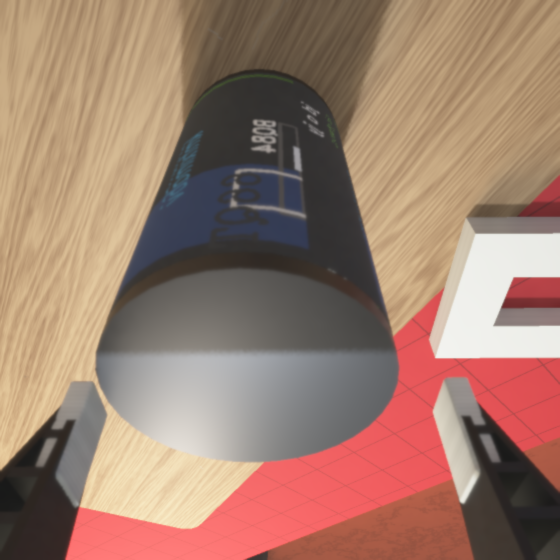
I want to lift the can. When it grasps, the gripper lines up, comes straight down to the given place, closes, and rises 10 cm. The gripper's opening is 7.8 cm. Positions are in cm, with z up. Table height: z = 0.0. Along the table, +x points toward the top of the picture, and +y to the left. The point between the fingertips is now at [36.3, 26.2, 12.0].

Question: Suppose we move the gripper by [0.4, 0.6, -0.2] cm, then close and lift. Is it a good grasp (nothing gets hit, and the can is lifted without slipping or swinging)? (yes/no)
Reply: yes

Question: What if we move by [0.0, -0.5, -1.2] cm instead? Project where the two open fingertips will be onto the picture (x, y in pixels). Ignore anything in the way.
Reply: [135, 356] and [443, 353]

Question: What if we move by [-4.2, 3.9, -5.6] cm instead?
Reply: [69, 344] and [273, 342]
